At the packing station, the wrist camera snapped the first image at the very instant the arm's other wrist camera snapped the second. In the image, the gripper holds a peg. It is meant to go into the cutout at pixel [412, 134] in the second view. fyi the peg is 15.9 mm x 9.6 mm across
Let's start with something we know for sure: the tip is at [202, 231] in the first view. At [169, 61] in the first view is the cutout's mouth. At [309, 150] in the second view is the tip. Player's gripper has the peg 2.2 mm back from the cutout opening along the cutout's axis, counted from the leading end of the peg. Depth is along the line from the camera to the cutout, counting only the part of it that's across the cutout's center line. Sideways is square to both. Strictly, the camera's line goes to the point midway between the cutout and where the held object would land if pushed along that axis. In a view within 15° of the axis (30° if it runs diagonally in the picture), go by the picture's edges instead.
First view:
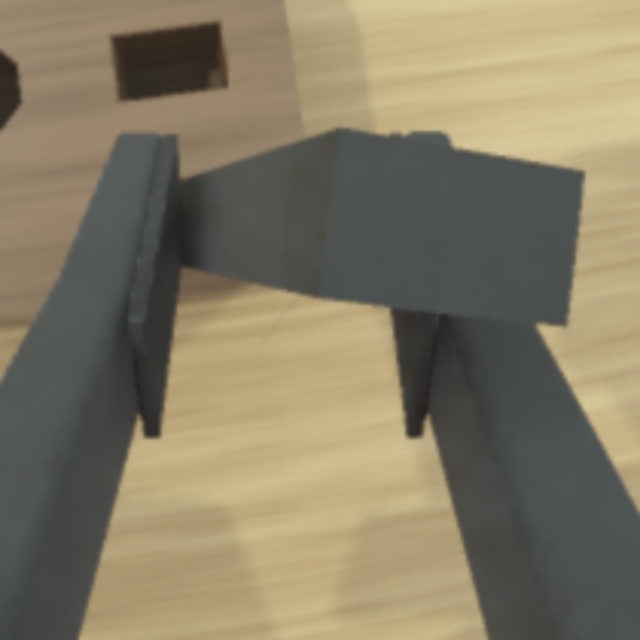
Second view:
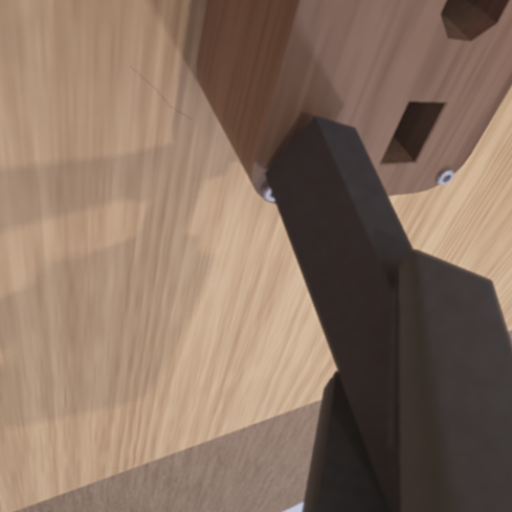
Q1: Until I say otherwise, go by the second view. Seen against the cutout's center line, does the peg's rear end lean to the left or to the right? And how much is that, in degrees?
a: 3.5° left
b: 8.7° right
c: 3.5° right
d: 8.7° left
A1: d
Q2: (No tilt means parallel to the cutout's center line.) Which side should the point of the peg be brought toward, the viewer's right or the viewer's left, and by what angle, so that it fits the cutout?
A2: The viewer's left, 8.7°
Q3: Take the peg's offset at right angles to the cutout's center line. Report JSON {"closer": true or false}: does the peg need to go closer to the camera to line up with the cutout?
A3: {"closer": false}
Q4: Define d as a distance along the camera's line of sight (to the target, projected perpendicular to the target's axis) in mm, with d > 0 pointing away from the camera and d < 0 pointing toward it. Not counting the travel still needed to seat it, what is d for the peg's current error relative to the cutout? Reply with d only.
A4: -17.4
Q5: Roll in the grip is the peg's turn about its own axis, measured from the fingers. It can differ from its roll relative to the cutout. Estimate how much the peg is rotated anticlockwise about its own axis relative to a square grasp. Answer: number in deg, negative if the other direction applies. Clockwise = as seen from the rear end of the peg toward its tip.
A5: -8.0
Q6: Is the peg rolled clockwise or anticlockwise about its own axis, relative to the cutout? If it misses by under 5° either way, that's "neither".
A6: Clockwise
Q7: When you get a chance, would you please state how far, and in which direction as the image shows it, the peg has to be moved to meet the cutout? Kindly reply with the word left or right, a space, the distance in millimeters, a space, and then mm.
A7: right 18.1 mm
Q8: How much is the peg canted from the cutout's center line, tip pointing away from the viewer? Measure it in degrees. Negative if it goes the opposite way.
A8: -5.2
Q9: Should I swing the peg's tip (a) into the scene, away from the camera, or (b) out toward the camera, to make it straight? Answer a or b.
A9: a
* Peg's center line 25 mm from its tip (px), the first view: [238, 231]
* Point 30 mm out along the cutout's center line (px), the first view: [160, 15]
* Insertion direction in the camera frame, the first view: [-0.07, 0.06, 1.00]
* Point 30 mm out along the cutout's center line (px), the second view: [495, 238]
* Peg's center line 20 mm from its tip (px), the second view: [348, 242]
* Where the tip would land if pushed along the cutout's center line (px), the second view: [304, 142]
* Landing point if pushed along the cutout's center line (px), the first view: [202, 231]
